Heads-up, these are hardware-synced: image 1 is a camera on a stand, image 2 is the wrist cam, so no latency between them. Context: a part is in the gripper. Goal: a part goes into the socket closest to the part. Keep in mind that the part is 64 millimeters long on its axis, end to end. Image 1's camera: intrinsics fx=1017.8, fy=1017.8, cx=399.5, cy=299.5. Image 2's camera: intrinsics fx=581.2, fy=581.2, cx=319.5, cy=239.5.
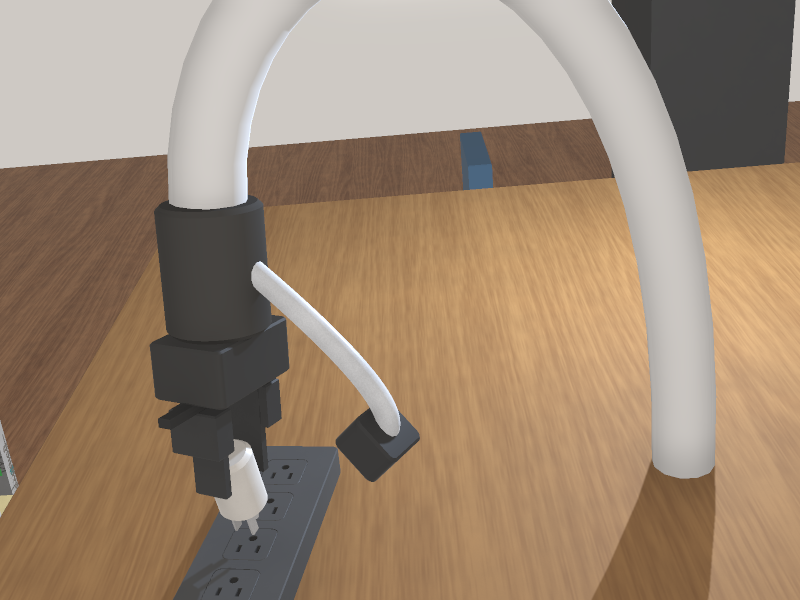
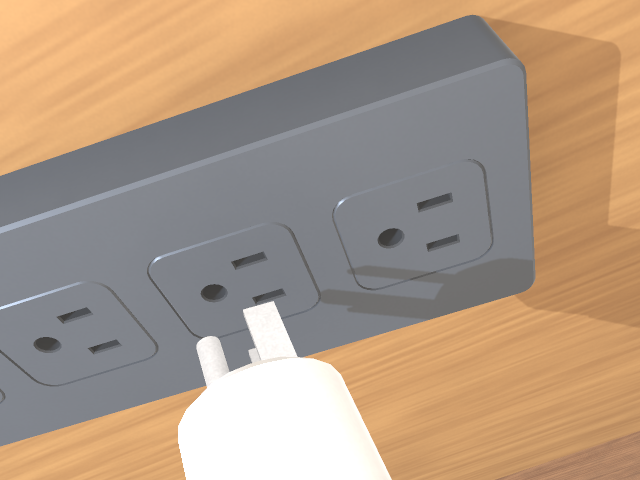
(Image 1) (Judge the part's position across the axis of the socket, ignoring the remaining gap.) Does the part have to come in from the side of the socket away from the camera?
No

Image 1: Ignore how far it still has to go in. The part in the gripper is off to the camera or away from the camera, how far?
To the camera, 1.2 mm.

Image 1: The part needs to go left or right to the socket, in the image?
Left

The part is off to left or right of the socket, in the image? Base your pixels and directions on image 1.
Right

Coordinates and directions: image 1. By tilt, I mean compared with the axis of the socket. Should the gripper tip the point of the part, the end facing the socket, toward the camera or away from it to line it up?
Toward the camera

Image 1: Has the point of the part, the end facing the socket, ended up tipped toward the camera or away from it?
Away from it

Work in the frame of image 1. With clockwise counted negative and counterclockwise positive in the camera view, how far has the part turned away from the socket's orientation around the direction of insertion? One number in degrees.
-16°

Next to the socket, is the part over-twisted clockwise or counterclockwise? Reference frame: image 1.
clockwise

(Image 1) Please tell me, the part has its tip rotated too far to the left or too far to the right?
Too far to the right.

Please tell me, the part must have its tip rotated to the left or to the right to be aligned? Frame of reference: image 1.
To the left.
